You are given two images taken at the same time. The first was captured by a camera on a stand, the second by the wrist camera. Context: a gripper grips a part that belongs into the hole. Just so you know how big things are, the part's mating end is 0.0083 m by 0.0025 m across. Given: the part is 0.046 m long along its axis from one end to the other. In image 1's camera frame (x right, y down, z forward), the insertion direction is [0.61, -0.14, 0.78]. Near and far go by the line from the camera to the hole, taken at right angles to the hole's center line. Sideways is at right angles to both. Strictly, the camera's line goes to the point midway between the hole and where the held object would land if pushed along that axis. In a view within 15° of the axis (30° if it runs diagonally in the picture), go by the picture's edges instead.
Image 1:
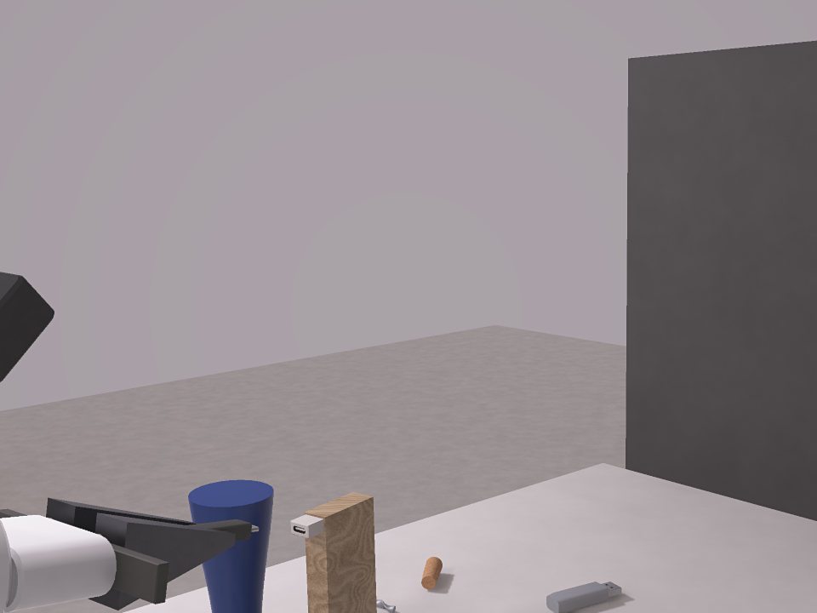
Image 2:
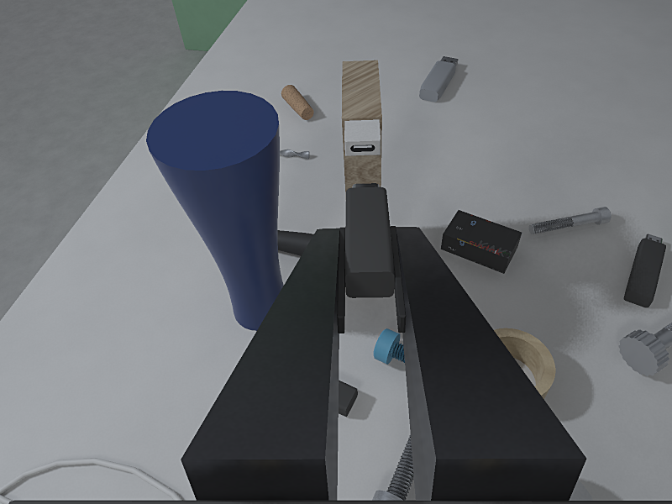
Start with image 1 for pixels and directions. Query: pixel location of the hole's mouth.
[299, 529]

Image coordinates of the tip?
[253, 527]

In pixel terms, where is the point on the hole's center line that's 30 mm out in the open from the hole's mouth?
[258, 547]

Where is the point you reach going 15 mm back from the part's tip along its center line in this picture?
[231, 530]

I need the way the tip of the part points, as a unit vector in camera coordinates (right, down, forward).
[0.60, 0.07, 0.80]

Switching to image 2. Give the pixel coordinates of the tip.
[365, 186]

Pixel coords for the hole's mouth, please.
[362, 148]

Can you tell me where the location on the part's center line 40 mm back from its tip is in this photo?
[369, 268]

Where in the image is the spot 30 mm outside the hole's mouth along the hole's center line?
[364, 205]

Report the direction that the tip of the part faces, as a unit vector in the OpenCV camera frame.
[0.02, -0.61, 0.79]

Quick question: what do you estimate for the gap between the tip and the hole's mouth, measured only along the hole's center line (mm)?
34 mm

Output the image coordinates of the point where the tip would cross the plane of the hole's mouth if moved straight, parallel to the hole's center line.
[363, 121]

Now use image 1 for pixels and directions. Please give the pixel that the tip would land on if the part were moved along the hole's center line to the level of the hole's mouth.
[299, 509]

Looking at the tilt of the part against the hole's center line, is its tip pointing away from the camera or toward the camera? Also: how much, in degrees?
Away, 5°

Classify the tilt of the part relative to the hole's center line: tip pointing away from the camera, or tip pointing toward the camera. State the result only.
Away

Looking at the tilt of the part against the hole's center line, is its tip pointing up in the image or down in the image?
Down

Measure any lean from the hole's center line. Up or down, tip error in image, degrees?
Down 10°

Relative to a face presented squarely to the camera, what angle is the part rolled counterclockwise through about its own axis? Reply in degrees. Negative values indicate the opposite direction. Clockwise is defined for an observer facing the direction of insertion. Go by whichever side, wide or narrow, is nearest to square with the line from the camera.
-17

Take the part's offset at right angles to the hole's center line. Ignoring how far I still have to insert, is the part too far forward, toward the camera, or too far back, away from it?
It's too far forward.

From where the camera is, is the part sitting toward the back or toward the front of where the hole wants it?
front

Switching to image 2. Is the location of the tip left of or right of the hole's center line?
Right

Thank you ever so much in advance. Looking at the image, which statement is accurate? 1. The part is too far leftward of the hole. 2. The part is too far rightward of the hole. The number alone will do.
2
